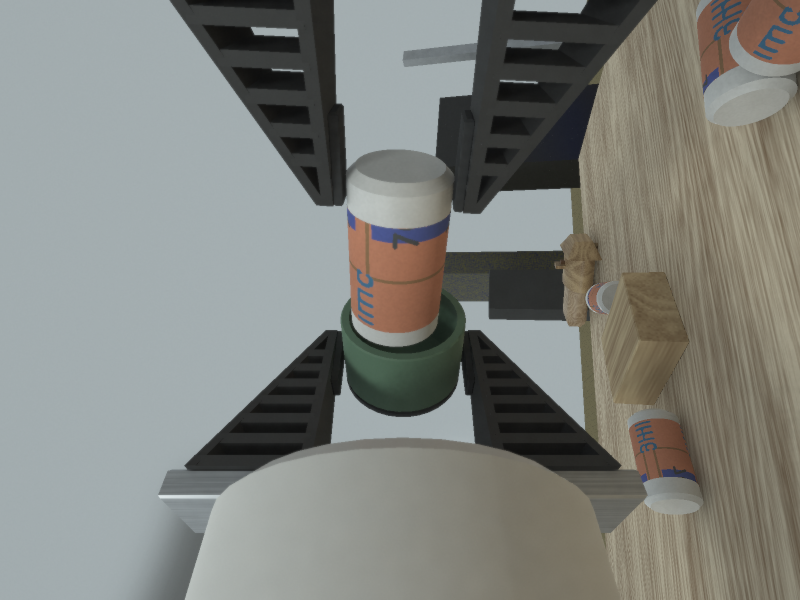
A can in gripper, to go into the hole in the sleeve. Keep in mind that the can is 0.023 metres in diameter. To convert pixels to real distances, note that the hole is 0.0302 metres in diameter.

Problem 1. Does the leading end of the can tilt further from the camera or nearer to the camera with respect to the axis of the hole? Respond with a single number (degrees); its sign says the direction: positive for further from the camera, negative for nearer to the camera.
-1
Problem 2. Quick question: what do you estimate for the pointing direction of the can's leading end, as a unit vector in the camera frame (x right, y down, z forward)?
[-0.04, 0.78, 0.62]
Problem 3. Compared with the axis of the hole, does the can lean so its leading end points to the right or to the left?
left
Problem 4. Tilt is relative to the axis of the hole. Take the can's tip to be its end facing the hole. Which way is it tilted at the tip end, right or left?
left
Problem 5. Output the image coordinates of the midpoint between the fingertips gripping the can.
[398, 202]
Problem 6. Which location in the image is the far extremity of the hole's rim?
[402, 282]
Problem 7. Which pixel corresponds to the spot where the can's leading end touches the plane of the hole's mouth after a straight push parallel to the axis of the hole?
[394, 323]
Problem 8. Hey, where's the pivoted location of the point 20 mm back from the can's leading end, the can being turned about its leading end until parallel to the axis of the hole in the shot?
[394, 260]
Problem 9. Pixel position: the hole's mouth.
[403, 314]
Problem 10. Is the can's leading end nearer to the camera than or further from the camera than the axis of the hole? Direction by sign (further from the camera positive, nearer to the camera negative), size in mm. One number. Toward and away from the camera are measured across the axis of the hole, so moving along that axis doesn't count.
-3.7
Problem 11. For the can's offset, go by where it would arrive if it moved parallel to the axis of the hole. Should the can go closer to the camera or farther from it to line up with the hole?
Farther
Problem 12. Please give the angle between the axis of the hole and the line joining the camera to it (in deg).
49°
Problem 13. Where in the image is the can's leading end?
[394, 322]
